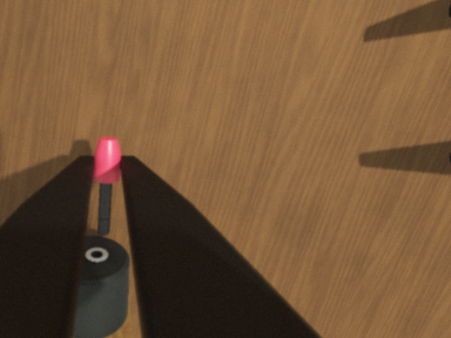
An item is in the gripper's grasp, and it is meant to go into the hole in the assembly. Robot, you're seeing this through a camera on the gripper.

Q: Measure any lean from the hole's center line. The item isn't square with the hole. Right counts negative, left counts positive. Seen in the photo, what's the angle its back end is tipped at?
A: -2°
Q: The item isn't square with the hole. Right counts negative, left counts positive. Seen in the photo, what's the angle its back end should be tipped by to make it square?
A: 2°
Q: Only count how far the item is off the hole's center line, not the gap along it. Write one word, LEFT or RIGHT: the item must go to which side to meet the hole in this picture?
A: LEFT
